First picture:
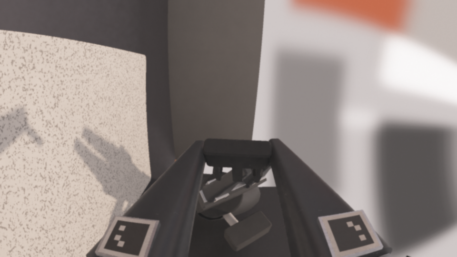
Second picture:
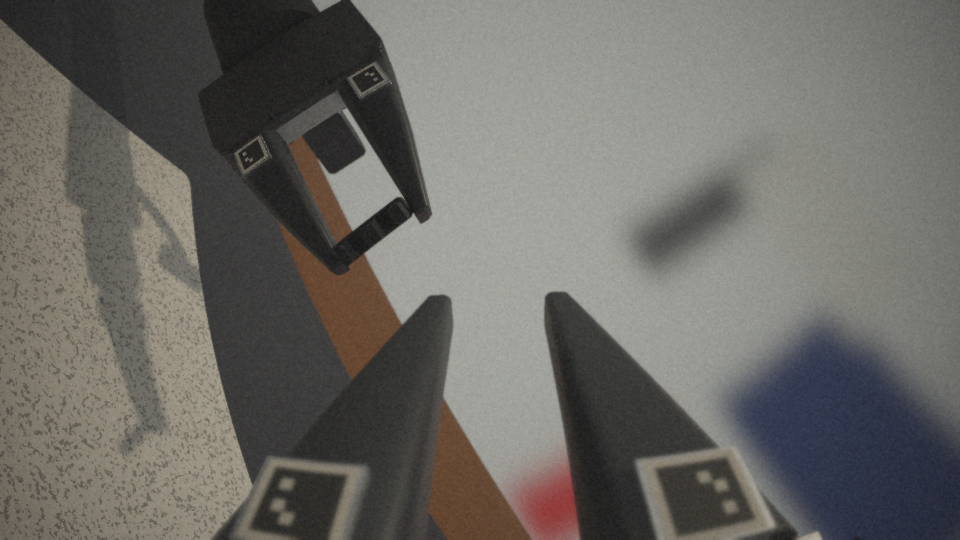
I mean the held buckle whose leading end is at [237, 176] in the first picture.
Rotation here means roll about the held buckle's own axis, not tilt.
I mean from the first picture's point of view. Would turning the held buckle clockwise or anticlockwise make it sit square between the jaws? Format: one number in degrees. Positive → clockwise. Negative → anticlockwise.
-5
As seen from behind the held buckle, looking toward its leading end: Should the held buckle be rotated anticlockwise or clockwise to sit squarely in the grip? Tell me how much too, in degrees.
anticlockwise, 5°
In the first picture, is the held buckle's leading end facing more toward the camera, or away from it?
away
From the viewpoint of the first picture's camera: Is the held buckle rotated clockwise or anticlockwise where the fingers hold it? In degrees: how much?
clockwise, 5°
